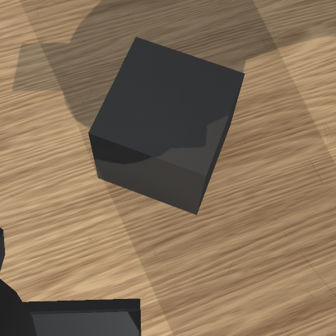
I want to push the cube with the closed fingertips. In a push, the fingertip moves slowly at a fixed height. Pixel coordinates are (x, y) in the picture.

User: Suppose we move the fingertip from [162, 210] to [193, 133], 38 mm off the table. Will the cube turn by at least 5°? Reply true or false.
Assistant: true
